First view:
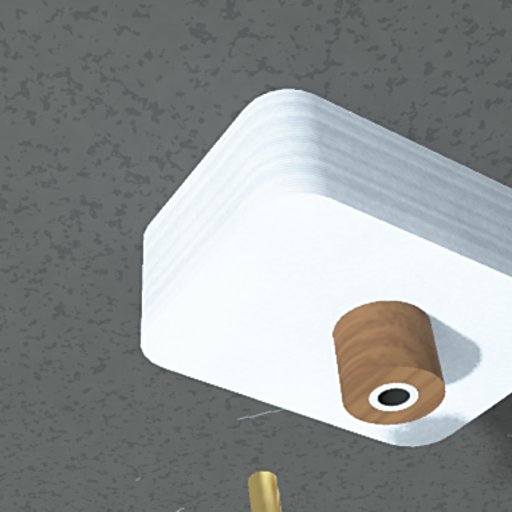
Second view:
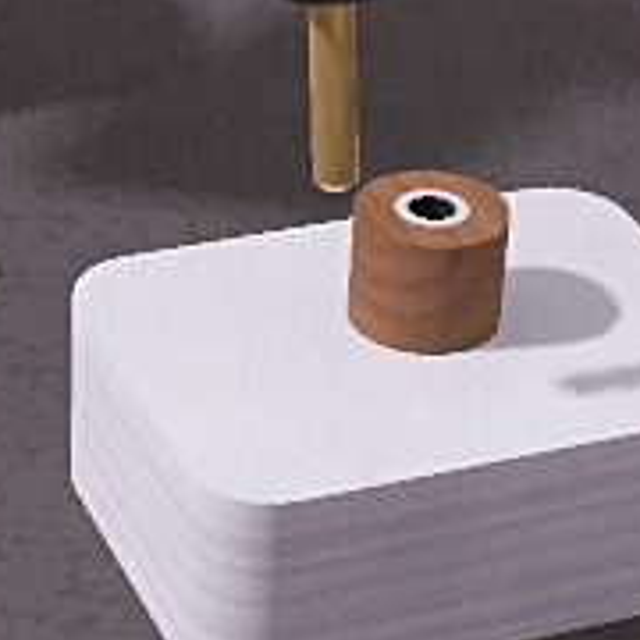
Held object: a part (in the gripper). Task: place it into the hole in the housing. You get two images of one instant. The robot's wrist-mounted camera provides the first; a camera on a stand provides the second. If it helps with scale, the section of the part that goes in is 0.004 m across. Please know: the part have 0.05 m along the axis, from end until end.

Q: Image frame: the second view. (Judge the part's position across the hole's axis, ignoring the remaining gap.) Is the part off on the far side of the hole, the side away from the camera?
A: No
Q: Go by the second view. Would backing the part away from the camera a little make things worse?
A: No
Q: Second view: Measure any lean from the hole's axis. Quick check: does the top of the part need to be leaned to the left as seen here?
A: No.
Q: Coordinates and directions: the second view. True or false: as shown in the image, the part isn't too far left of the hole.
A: False
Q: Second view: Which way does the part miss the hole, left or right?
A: left
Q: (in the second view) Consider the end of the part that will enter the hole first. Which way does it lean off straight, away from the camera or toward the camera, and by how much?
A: Toward the camera, 6.1°
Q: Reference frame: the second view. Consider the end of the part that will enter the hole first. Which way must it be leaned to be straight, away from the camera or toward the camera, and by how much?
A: Away from the camera, 6.1°
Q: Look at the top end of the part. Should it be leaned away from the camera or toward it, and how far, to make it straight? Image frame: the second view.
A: Toward the camera, 6.1 degrees
